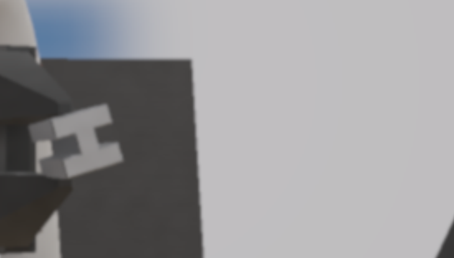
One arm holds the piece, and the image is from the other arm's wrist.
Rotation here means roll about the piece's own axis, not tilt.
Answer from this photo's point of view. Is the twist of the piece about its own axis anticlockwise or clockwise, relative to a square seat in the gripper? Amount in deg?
Anticlockwise, 16 degrees
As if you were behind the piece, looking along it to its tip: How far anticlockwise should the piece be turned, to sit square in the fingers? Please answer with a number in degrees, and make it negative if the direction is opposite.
16
